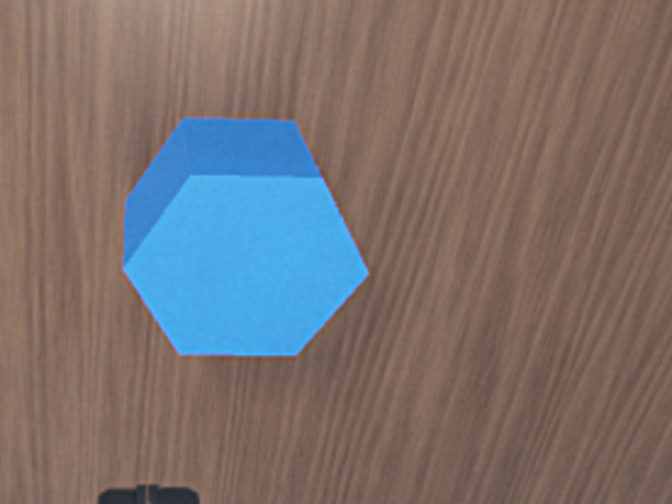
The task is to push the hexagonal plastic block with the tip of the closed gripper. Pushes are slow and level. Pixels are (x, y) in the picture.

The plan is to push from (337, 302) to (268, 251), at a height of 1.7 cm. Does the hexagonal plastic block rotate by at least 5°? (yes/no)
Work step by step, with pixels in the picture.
In the picture, it goes mostly left.
The center of mass is at (238, 234). Projected to the push's height, it's at (236, 228).
The push's line passes through the center of mass.
Pushing left, through the center of mass, slides it with almost no turn.
Answer: no
